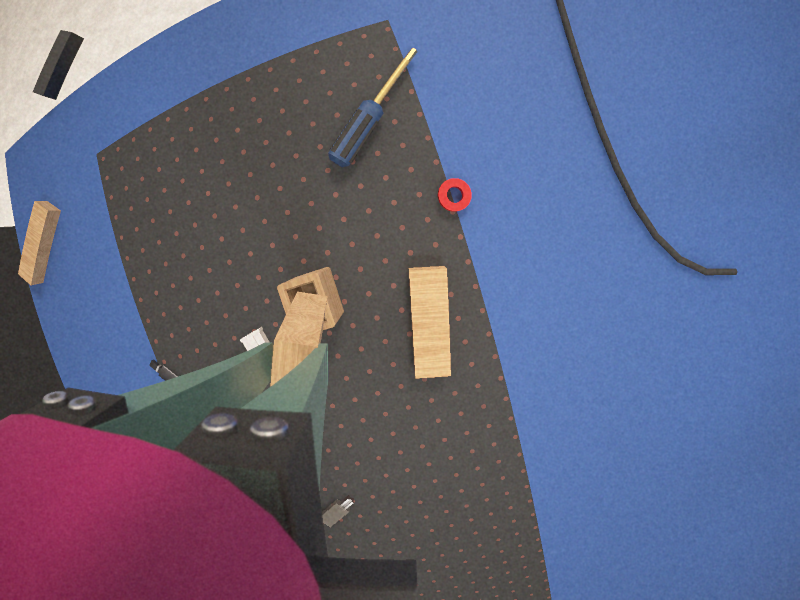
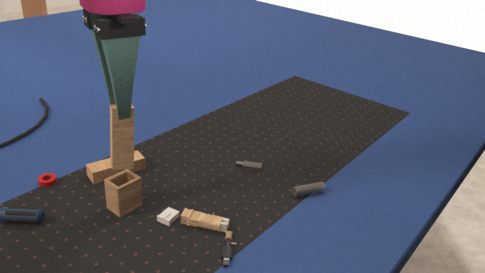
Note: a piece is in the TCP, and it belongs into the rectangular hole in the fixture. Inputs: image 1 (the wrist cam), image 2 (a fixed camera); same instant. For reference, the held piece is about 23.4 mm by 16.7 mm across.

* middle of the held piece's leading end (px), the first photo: (309,314)
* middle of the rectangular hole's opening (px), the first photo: (305,306)
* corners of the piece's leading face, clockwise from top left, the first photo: (297,291), (327,296), (321,336), (292,331)
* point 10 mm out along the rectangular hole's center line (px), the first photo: (301,309)
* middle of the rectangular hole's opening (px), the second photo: (122,178)
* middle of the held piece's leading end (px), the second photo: (122,166)
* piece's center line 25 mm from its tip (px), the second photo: (122,145)
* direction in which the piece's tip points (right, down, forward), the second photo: [-0.09, 0.94, 0.32]
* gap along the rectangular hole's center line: 13.0 mm
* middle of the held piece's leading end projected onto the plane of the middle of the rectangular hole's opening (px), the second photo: (122,176)
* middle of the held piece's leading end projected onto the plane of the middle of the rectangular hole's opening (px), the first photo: (314,309)
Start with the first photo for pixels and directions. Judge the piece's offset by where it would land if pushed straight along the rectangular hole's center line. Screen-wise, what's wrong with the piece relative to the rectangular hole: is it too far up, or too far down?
It's too far down on the screen.
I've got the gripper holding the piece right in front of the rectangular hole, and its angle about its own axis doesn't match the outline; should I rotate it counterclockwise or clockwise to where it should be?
Rotate it 28° counterclockwise.
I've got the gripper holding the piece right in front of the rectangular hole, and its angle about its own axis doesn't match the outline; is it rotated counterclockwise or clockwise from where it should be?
It's rotated 28° clockwise from where it should be.
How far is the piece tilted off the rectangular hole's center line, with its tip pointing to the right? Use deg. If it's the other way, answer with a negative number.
-7
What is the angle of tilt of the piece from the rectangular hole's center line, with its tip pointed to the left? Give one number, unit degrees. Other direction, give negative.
7
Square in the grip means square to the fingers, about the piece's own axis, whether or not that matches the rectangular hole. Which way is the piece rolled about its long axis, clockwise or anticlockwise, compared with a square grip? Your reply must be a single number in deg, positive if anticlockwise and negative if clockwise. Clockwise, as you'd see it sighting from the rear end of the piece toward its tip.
-11
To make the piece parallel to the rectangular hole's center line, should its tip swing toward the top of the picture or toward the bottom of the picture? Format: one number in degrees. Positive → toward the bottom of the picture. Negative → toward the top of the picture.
6
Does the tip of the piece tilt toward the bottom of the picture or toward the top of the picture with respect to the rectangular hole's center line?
up
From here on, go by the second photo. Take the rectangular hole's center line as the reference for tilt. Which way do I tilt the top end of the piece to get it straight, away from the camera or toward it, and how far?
Toward the camera, 8 degrees
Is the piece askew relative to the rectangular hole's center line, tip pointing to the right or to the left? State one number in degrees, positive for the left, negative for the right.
4
